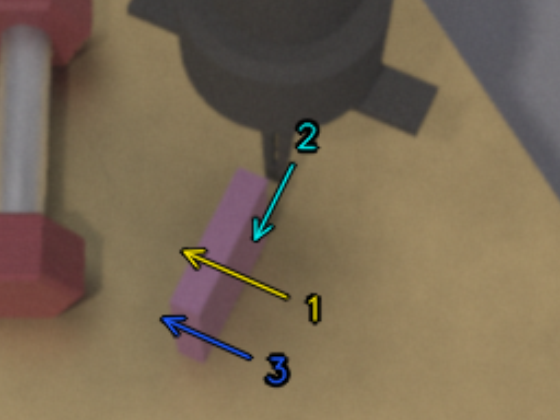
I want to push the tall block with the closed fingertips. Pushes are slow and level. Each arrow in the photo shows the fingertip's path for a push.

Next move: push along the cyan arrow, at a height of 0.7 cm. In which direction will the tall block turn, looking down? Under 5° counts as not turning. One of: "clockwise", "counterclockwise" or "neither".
neither
